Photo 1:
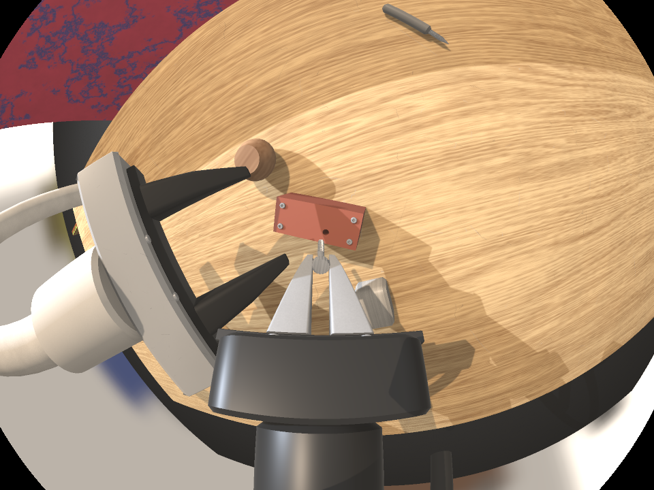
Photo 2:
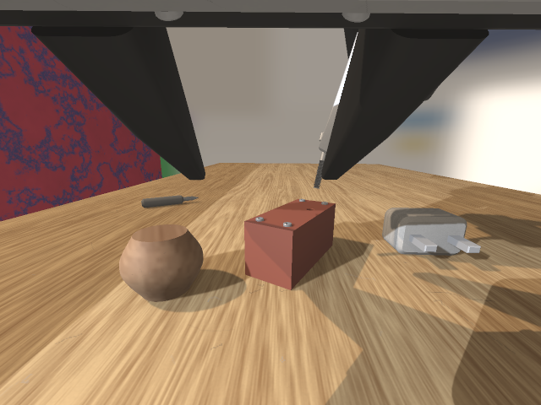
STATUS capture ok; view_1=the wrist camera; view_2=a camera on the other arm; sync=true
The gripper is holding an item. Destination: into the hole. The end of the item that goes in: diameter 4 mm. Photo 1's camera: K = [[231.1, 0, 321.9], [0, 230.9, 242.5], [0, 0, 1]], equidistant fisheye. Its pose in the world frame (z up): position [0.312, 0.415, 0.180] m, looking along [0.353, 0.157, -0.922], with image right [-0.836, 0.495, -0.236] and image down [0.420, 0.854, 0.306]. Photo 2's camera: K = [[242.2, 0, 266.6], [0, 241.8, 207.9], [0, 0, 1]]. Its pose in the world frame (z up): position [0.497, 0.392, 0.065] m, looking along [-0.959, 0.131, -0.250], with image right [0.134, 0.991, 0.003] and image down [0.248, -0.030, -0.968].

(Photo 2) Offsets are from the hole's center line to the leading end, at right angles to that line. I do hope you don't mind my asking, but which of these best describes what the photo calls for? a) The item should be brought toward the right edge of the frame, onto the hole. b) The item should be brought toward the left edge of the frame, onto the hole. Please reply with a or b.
b
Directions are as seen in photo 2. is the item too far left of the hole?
no
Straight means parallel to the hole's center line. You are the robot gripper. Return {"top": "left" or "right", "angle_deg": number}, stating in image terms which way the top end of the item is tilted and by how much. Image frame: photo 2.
{"top": "right", "angle_deg": 10}
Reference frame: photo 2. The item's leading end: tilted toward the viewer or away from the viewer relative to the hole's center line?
toward
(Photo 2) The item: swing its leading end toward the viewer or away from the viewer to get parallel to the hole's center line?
away
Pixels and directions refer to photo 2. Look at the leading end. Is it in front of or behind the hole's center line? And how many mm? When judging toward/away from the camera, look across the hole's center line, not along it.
in front, 0.8 mm
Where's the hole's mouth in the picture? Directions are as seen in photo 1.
[325, 232]
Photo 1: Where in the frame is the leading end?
[321, 241]
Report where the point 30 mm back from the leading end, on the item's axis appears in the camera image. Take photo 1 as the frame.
[320, 266]
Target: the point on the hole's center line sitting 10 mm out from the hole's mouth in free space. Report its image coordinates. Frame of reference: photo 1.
[322, 236]
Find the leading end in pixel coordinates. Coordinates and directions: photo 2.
[316, 188]
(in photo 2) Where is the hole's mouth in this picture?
[310, 209]
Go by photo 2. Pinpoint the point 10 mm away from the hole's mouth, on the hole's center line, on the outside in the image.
[311, 192]
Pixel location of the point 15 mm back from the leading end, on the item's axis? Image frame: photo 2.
[322, 162]
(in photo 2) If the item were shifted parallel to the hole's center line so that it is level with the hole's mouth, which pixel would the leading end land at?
[315, 209]
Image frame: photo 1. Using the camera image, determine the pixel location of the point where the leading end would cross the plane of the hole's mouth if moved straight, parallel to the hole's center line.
[325, 236]
